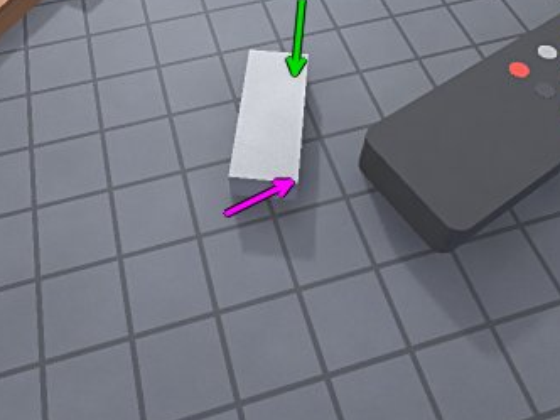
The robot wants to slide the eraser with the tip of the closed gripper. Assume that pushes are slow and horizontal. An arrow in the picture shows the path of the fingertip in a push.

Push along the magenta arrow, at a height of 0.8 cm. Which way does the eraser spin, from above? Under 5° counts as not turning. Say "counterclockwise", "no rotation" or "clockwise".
counterclockwise
